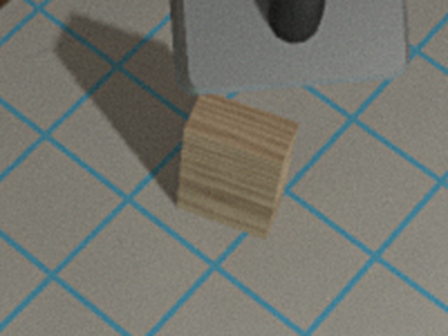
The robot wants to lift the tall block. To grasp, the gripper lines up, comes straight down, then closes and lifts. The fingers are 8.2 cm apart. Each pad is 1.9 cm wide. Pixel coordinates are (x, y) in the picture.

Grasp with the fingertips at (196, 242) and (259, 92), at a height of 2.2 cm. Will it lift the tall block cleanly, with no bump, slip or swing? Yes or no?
Yes
